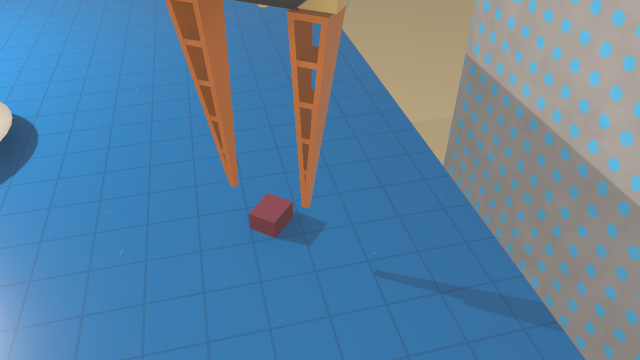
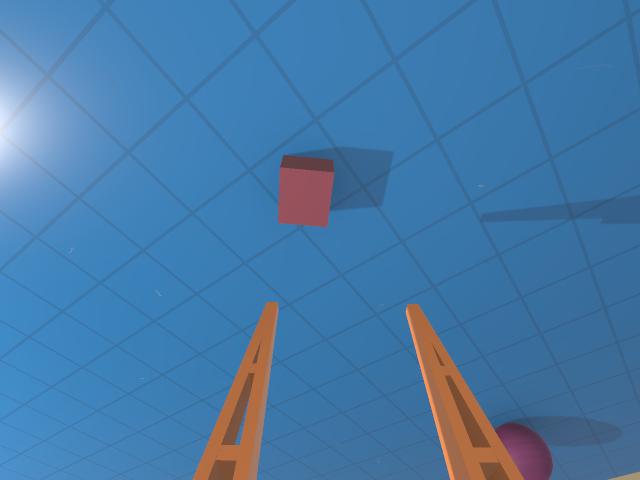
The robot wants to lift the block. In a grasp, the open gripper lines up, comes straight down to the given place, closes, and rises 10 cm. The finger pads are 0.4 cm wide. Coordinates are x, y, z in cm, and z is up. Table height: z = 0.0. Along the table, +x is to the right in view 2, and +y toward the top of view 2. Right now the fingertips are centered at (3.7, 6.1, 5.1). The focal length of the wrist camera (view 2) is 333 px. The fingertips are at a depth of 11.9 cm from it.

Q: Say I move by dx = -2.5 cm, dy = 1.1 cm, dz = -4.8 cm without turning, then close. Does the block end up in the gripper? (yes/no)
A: no

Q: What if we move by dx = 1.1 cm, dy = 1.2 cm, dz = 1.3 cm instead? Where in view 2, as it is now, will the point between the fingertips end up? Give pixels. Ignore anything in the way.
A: (382, 309)

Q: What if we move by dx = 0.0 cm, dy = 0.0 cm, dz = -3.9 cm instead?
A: (337, 246)

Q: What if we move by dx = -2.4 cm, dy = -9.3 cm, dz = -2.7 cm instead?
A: (292, 391)

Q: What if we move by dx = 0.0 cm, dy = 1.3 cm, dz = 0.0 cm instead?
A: (343, 279)

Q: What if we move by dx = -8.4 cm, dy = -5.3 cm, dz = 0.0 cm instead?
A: (148, 394)

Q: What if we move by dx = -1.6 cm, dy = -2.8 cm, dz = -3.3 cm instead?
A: (304, 301)

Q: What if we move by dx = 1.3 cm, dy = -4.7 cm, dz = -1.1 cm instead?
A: (365, 365)
